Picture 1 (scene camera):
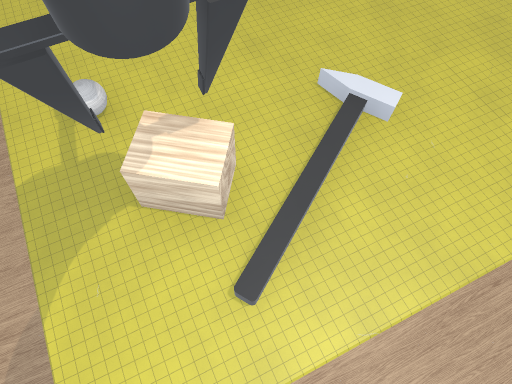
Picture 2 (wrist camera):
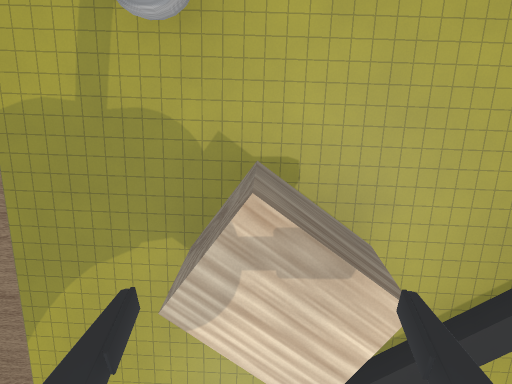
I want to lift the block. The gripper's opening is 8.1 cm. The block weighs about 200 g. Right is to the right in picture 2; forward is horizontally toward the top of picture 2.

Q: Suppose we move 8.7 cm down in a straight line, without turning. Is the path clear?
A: No
